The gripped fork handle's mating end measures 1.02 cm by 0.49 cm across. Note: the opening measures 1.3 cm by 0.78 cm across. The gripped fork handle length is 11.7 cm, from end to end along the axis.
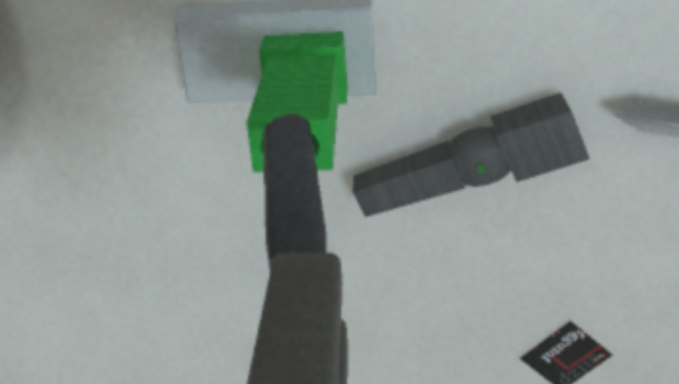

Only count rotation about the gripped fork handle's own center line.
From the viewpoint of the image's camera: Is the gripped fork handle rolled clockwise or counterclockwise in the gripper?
counterclockwise
